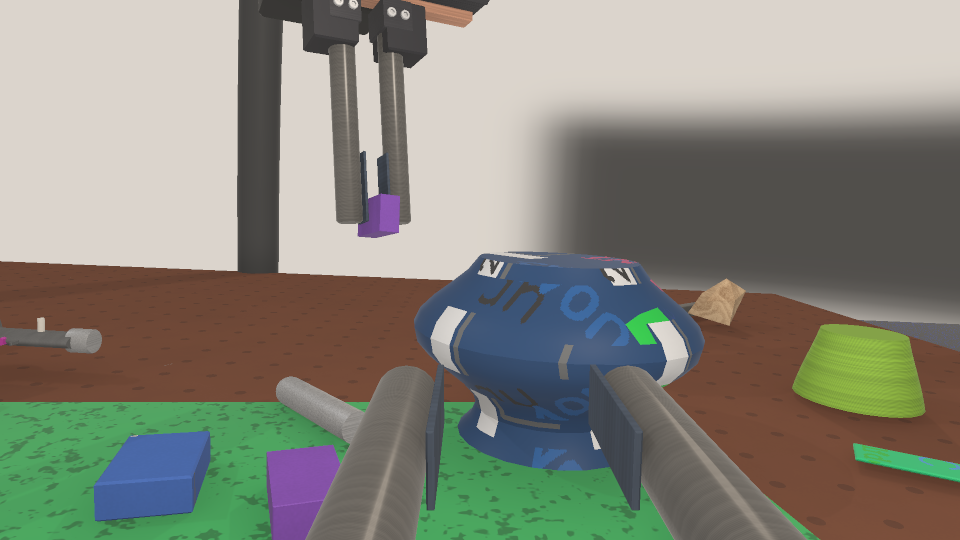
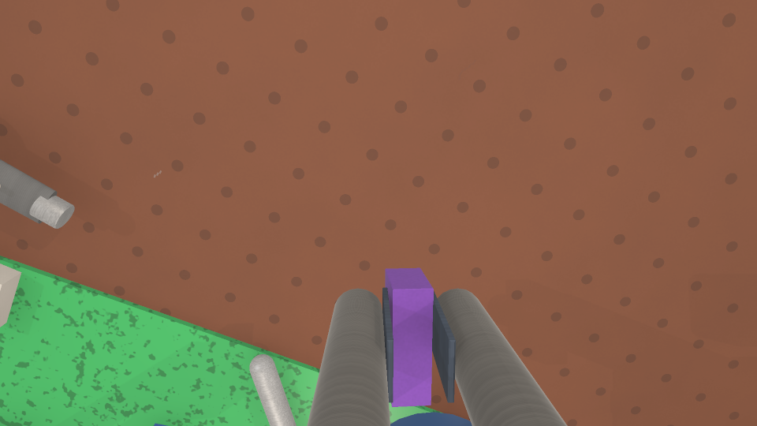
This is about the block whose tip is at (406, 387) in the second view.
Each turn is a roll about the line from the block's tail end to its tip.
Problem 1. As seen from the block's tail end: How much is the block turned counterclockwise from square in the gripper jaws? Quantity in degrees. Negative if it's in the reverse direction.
4.3
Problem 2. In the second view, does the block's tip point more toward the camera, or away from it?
Away
